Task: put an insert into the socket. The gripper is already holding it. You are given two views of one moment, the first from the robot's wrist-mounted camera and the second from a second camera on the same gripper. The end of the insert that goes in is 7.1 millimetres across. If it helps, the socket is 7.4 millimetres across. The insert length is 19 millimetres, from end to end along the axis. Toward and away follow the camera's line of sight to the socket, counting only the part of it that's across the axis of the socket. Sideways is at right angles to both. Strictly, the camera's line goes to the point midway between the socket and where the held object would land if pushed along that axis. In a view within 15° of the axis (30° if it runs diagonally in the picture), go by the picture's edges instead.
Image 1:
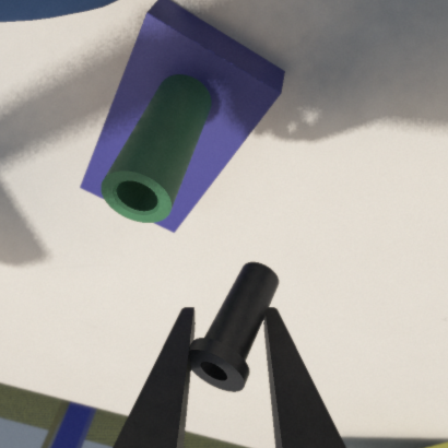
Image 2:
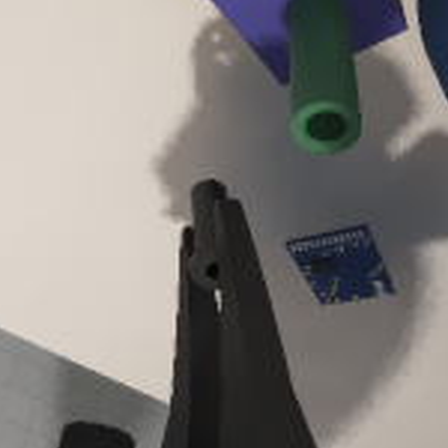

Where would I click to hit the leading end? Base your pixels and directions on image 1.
(260, 276)
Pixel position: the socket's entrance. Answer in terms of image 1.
(136, 198)
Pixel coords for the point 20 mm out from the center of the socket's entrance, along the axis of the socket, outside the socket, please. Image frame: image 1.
(85, 301)
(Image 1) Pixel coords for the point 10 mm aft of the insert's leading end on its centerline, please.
(237, 321)
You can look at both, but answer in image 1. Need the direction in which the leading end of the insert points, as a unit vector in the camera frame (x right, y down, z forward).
[0.41, -0.57, 0.71]
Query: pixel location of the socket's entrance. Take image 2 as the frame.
(326, 129)
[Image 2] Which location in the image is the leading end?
(208, 194)
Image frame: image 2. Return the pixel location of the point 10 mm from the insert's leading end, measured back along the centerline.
(213, 232)
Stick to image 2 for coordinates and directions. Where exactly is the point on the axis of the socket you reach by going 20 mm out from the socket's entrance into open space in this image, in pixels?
(328, 225)
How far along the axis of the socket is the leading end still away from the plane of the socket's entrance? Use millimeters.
4.1 mm
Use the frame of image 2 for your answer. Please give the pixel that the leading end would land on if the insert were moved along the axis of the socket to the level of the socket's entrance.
(210, 177)
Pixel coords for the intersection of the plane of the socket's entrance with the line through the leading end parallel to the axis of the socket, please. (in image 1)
(262, 257)
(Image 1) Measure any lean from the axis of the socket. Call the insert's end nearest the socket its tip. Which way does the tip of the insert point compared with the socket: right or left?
Right
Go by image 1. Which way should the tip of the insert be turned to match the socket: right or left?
Left
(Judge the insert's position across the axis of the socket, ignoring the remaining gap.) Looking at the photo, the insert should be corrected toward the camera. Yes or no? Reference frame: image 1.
Yes
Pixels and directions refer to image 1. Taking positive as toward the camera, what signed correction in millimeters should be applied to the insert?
+5.9 mm
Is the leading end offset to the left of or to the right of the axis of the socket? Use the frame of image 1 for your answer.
Right
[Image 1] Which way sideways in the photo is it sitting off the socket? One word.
right
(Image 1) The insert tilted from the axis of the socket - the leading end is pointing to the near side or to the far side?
Far side
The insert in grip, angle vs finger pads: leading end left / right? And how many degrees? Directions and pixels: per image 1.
24 deg right
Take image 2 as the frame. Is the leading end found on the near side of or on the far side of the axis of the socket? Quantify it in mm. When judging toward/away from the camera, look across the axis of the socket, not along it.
14.3 mm to the far side
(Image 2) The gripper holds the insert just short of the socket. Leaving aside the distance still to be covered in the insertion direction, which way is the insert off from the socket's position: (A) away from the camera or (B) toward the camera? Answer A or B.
A
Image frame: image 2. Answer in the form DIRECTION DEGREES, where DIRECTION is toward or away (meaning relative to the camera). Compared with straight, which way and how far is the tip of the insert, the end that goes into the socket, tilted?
away 10
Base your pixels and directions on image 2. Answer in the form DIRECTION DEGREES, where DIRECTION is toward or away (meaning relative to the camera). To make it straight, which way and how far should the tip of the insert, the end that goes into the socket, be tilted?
toward 10
